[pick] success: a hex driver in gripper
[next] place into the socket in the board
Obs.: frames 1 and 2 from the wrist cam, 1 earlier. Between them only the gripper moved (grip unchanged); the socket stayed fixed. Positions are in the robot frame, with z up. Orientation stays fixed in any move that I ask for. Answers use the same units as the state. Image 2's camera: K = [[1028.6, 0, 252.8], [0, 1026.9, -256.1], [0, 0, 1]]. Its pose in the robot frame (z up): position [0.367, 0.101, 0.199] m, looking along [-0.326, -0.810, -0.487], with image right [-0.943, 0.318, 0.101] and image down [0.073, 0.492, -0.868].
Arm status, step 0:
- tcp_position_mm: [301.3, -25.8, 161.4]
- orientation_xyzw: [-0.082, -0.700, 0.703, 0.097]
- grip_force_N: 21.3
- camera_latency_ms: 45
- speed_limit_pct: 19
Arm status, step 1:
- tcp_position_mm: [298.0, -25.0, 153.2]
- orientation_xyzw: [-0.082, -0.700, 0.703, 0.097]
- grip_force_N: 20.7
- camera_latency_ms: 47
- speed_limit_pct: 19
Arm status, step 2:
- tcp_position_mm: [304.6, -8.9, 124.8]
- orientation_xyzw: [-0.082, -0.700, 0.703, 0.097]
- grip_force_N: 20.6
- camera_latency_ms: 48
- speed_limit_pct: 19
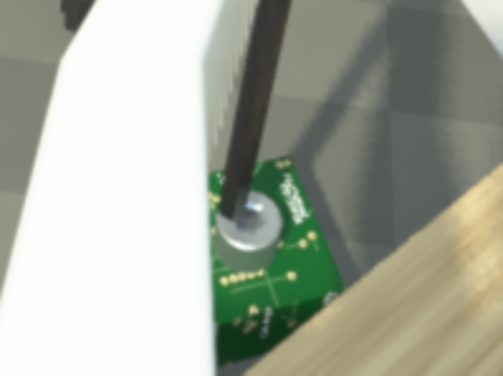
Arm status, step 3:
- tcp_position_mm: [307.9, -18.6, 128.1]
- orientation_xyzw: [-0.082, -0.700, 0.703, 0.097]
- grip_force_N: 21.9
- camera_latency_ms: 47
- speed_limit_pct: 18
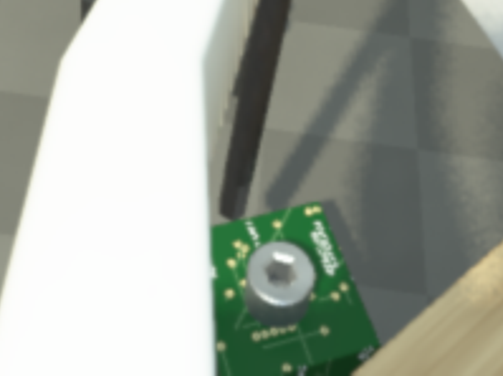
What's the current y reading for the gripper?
-18.6 mm

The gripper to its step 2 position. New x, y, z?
[304.6, -8.9, 124.8]

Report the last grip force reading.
21.9 N
